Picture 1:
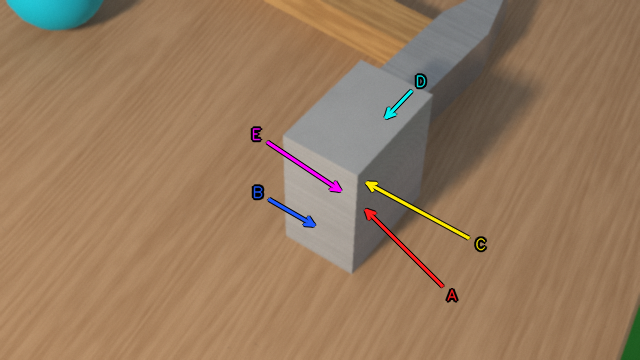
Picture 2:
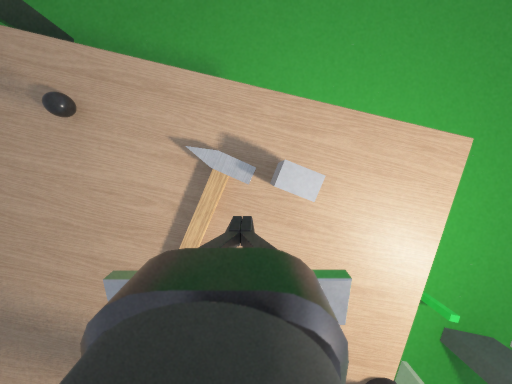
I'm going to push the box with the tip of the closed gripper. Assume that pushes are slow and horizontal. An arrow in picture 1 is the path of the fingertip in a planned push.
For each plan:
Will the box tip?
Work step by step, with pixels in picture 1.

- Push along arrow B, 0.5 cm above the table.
Center of mass: [356, 168]
Path: [269, 199] to [313, 225]
The push is 0.5 cm up, and the edge of the base is 2.4 cm past the center of mass.
Tipping takes table friction over about 4.8, and most tables have less.
Answer: No
